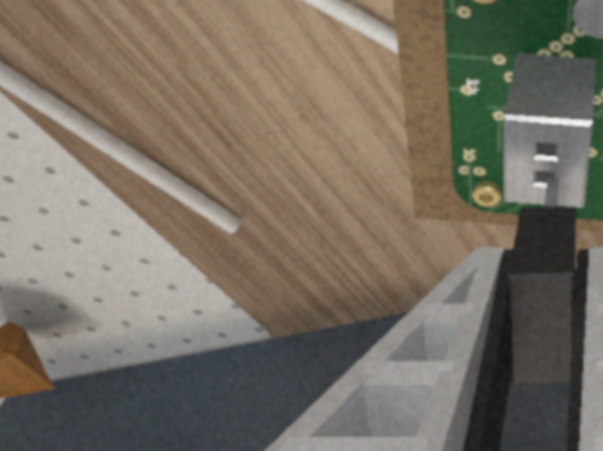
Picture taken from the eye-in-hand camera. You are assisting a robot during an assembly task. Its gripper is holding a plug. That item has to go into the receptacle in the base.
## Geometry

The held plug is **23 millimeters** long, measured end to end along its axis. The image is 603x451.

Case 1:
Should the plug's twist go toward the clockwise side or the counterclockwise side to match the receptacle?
clockwise
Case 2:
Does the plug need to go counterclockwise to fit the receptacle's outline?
No
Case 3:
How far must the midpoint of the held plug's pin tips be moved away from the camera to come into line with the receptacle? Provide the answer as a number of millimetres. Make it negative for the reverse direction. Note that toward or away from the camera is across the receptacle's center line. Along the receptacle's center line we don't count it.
-5.0
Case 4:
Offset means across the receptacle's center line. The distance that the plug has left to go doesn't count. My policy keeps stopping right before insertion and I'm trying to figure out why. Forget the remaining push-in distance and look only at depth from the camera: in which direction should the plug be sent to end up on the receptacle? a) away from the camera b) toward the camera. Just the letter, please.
b
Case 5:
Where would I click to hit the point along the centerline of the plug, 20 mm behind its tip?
(543, 308)
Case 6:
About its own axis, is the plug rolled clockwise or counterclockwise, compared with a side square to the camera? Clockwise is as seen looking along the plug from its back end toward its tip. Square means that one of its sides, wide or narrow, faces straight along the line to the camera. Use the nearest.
Counterclockwise
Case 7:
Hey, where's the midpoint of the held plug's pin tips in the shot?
(553, 202)
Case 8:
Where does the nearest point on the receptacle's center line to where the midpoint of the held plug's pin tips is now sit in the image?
(544, 175)
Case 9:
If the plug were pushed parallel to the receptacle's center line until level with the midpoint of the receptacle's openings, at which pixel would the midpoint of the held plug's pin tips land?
(554, 192)
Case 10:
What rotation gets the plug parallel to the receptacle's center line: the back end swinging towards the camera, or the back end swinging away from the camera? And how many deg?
Away, 23.7 degrees
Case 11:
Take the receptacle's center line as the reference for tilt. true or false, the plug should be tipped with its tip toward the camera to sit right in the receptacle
true
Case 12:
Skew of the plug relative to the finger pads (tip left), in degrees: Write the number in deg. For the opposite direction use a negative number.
+1.9
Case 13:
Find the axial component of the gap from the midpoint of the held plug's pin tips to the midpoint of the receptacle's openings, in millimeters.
1.5 mm
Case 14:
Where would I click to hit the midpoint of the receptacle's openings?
(545, 165)
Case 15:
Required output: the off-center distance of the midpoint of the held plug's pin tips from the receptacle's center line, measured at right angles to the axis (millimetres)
5.2 mm
